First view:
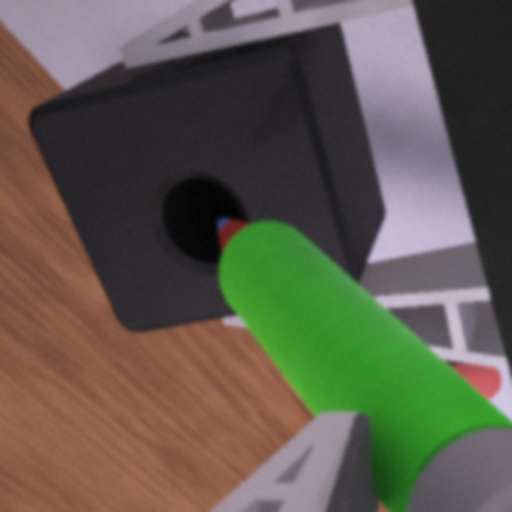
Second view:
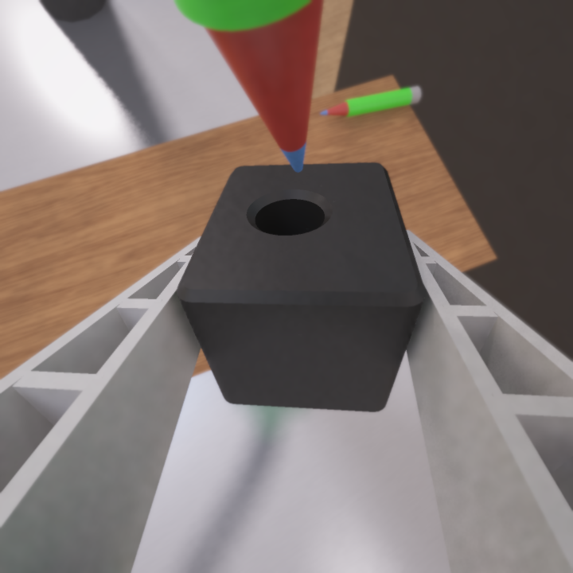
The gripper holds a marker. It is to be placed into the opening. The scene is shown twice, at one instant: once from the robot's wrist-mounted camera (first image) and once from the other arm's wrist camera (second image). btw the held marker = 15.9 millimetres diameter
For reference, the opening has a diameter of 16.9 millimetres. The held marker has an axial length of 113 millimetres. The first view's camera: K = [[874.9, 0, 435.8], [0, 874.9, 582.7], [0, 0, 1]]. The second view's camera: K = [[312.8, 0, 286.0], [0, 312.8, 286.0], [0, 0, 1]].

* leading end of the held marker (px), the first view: (222, 223)
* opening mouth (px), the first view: (200, 225)
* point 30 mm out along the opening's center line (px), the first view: (150, 283)
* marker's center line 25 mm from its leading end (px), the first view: (261, 264)
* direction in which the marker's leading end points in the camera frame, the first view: [-0.42, -0.56, 0.71]
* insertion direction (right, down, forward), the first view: [0.09, -0.65, 0.76]
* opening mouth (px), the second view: (289, 210)
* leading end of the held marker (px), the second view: (298, 168)
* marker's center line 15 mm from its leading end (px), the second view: (283, 98)
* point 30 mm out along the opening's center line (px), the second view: (278, 54)
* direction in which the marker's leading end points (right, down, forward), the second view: [0.17, 0.26, 0.95]
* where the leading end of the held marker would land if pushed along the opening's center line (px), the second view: (301, 236)
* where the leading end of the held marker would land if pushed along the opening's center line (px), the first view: (243, 197)
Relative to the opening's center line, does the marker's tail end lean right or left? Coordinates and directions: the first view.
right
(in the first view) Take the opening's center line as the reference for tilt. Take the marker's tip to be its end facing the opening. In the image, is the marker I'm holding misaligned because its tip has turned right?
No
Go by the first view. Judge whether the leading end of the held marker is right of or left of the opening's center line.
right
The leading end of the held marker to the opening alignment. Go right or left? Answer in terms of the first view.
left
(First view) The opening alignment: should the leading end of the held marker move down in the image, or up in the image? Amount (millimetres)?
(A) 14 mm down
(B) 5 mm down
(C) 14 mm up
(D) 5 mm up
B
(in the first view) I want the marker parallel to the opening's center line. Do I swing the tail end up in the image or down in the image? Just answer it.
down
